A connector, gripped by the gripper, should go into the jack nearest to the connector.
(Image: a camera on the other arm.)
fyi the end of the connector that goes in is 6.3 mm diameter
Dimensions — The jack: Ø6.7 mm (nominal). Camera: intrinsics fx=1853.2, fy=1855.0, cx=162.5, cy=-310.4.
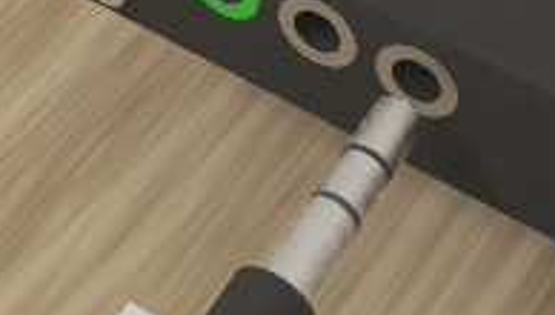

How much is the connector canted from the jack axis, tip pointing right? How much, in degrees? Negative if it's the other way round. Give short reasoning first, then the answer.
Tip at (402, 111)
30 mm back along its center line: (274, 301)
If it were straight, that would be at (270, 299)
The difference has a component of 4.3 px right
At about 9.7 px/mm, that's 4.3 / 9.7 = 0.4 mm
Its tail end leans asin(0.4 / 30) = 1° that way, so its tip points left
Final answer: -1

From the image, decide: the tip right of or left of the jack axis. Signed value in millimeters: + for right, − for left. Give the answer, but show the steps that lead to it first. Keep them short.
Tip at (402, 111), jack at (416, 80)
Gap along the axis ≈ 5.0 mm
Pushed straight in, it lands at (422, 83)
Its miss has a component of 6.7 px right
Scale that way ≈ 8.67 px/mm
Offset = 6.7 / 8.67 = 0.8 mm
Final answer: 0.8
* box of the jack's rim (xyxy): [391, 58, 441, 102]
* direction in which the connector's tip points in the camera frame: [0.54, -0.52, 0.66]
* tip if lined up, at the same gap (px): (396, 108)
